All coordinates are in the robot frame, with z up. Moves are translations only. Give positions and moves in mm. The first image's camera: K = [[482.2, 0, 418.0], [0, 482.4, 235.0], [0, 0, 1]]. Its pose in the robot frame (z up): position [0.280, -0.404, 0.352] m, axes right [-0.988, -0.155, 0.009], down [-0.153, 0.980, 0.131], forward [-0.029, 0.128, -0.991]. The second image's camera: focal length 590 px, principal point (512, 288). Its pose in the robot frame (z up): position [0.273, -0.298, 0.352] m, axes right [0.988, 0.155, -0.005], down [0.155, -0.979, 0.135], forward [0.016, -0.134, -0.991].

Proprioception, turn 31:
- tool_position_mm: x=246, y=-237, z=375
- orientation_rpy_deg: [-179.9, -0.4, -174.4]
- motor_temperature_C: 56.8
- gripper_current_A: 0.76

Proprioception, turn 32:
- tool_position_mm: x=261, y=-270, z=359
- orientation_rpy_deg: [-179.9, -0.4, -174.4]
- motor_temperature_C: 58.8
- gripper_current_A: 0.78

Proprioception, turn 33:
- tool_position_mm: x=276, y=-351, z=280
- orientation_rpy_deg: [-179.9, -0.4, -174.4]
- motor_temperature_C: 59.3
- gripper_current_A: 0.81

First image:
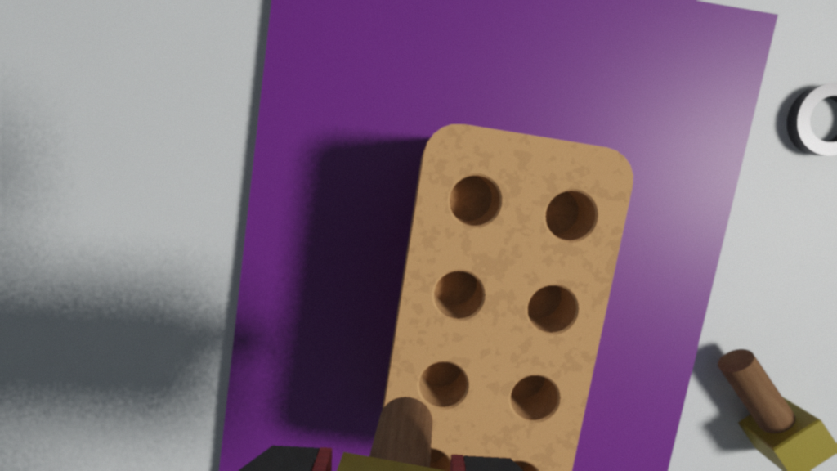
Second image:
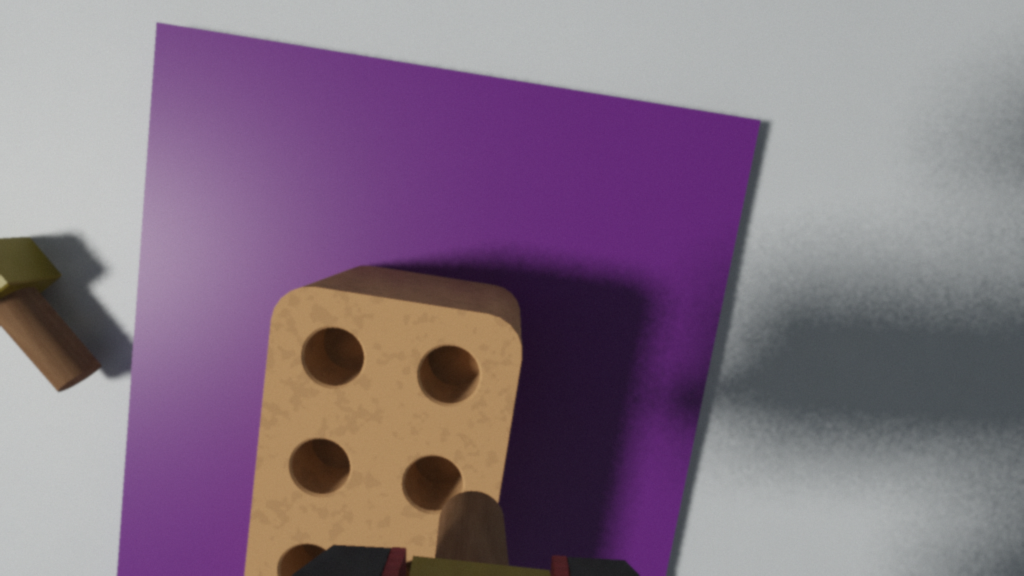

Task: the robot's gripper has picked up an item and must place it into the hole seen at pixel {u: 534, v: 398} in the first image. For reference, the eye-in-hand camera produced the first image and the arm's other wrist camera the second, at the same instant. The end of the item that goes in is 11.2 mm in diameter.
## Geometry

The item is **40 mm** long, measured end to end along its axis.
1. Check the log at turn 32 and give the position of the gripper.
x=261, y=-270, z=359
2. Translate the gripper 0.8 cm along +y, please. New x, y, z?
x=276, y=-343, z=280
